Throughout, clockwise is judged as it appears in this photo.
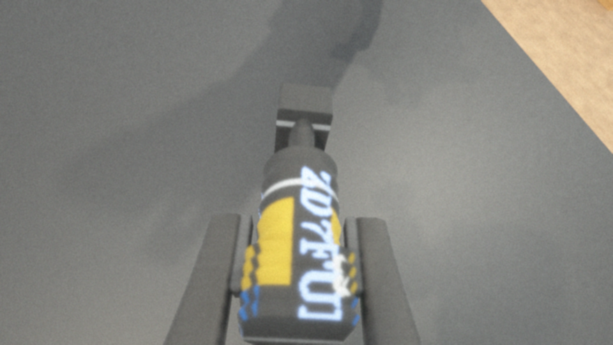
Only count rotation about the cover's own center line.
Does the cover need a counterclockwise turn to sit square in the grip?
yes
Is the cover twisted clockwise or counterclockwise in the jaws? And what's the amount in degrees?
clockwise, 5 degrees
